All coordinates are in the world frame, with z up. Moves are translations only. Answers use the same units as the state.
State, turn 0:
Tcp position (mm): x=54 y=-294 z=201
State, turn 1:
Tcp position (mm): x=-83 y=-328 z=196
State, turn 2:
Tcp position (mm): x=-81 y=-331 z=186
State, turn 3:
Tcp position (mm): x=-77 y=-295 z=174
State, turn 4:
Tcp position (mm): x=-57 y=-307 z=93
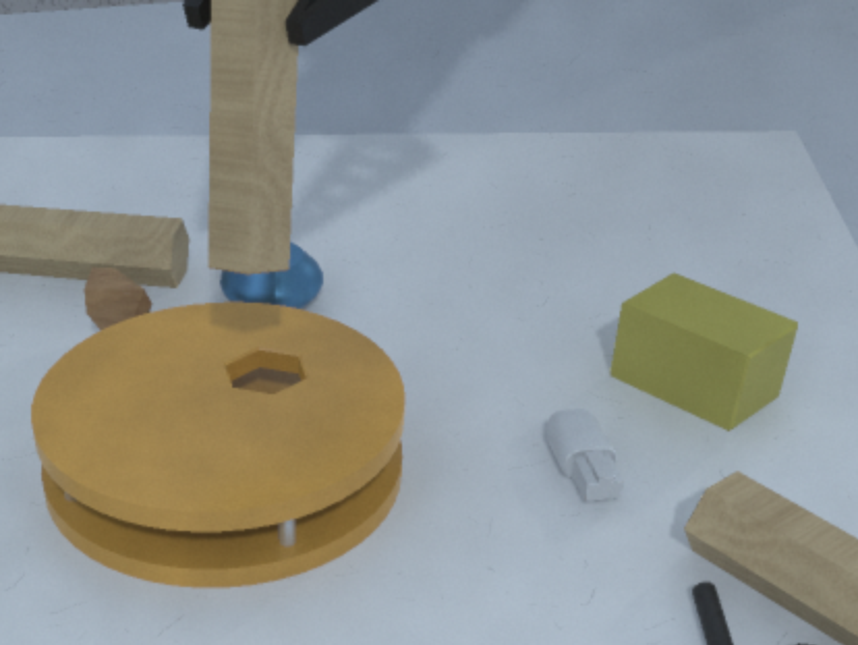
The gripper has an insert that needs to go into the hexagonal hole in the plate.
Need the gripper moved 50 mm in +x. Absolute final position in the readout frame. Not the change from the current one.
x=-7 y=-307 z=93
